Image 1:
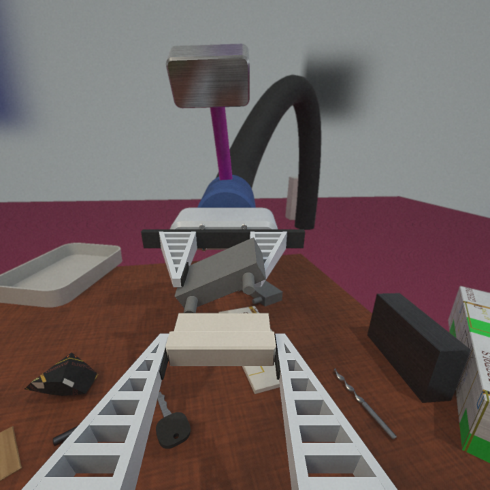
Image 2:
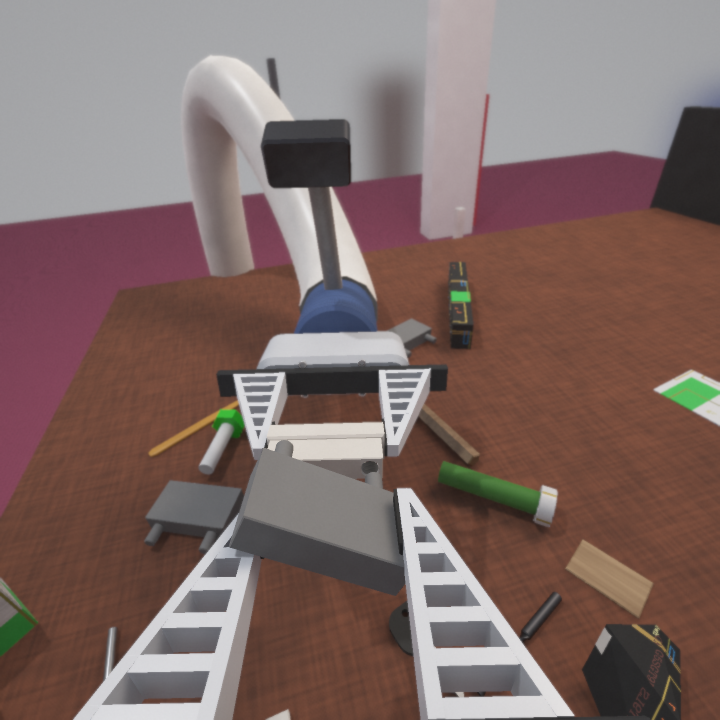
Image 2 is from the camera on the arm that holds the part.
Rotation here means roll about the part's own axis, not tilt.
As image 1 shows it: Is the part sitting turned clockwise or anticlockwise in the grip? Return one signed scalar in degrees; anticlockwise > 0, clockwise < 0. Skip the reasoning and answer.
27
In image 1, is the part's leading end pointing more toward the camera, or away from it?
toward
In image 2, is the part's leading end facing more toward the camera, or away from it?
away
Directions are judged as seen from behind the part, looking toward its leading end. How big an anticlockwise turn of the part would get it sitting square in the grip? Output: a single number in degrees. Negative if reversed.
27
